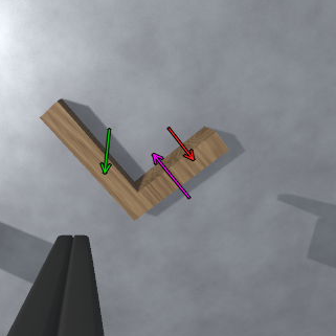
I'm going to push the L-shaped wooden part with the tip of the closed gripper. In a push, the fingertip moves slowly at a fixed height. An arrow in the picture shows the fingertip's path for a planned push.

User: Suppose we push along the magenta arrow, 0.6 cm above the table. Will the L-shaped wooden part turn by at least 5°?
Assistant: Yes
